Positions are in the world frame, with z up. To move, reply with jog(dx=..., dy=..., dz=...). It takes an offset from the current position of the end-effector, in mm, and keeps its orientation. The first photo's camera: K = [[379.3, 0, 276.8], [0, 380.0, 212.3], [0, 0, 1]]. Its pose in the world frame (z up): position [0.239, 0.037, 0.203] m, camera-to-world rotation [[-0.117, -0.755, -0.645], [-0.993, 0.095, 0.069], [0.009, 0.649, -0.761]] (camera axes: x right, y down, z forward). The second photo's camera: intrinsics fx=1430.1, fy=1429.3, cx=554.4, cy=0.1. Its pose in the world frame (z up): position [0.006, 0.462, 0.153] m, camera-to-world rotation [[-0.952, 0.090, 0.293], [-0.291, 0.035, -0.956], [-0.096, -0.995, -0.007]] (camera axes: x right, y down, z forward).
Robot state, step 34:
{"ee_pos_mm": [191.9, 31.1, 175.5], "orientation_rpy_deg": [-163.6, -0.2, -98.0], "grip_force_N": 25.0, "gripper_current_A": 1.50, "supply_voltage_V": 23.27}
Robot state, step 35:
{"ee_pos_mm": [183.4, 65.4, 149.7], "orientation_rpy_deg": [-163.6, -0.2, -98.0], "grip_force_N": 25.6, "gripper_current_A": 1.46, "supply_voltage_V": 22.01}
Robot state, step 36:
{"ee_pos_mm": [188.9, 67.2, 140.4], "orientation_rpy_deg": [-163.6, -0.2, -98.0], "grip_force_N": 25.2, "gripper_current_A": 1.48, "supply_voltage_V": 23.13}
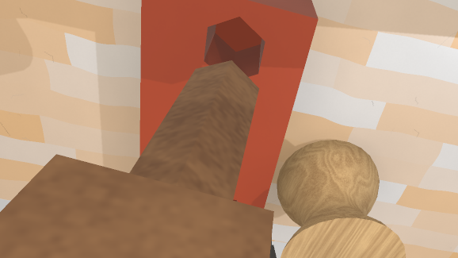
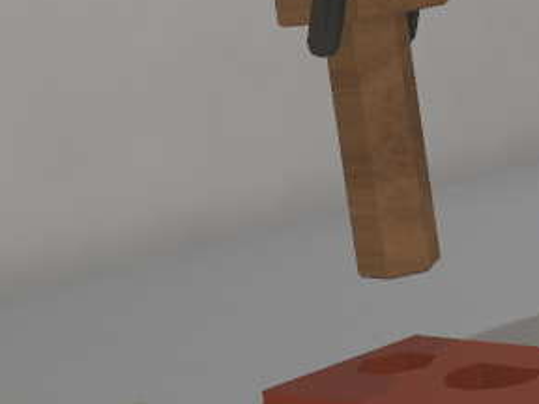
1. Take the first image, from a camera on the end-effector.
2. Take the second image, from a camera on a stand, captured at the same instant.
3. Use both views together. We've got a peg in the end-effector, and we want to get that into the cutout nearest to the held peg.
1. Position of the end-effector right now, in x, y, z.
[188.9, 67.2, 140.4]

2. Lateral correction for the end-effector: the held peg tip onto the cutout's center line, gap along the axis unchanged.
jog(dx=5.5, dy=-2.1, dz=0.0)

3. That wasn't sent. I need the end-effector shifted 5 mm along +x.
jog(dx=5.0, dy=0.0, dz=0.0)

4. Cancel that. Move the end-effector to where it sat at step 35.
jog(dx=-5.5, dy=-1.8, dz=9.3)
